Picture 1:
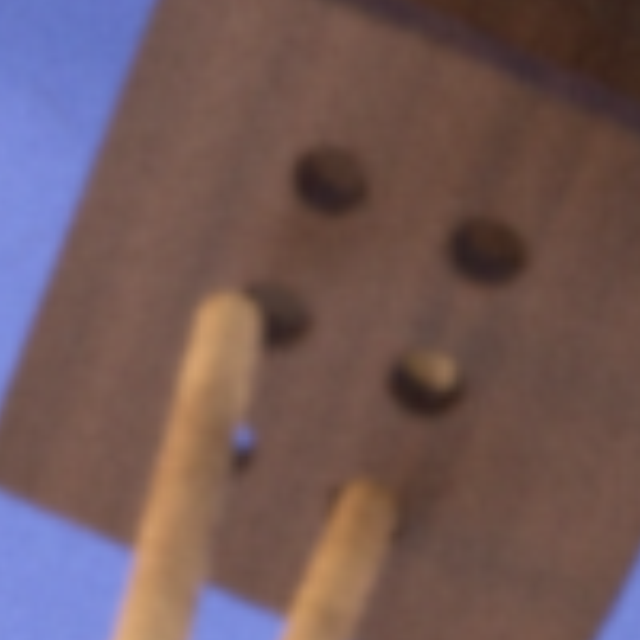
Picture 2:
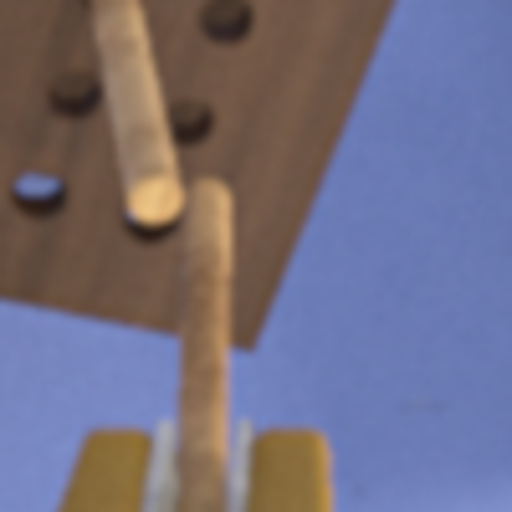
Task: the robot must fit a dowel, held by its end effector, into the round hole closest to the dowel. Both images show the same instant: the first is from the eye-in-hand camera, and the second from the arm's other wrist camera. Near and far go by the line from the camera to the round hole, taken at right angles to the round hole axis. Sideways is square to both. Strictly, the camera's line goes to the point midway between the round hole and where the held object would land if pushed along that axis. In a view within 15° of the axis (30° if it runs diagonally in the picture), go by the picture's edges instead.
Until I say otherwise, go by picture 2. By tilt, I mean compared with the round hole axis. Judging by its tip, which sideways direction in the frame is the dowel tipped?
Right

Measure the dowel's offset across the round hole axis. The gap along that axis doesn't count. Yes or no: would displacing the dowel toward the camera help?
Yes
